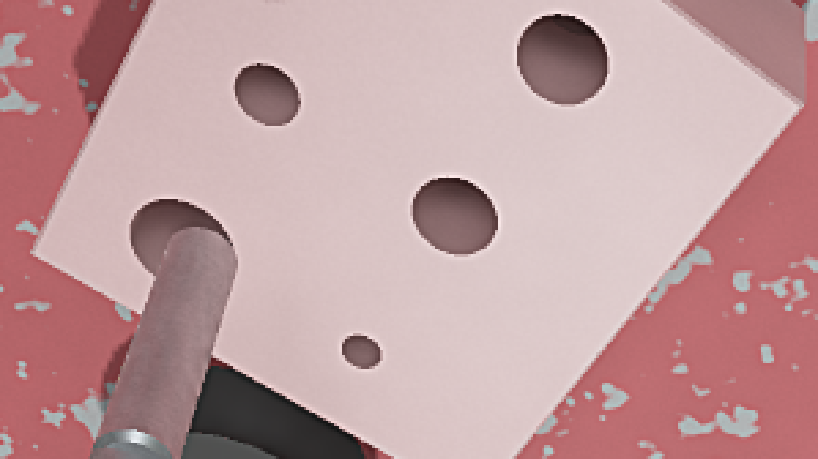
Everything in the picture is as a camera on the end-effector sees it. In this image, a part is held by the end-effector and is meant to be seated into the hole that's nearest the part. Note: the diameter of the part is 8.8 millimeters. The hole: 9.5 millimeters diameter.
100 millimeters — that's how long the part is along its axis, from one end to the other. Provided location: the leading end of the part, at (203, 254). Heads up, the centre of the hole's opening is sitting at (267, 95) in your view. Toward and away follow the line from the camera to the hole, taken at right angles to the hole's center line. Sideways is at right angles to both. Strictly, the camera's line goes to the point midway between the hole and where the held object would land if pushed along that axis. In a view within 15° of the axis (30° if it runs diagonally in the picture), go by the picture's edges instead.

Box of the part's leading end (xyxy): [175, 229, 231, 278]
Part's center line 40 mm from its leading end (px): (141, 439)
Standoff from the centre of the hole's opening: 39.2 mm
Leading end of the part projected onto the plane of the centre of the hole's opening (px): (276, 118)
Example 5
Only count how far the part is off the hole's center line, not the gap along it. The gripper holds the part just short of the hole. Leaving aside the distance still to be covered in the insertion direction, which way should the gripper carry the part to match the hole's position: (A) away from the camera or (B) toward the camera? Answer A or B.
B
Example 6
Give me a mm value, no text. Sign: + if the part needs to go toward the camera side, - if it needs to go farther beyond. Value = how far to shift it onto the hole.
2.5
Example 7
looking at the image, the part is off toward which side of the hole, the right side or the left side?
the right side
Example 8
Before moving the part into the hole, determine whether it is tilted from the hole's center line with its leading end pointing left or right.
Left
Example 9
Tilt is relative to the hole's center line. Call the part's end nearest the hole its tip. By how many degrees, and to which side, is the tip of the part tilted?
5° to the left
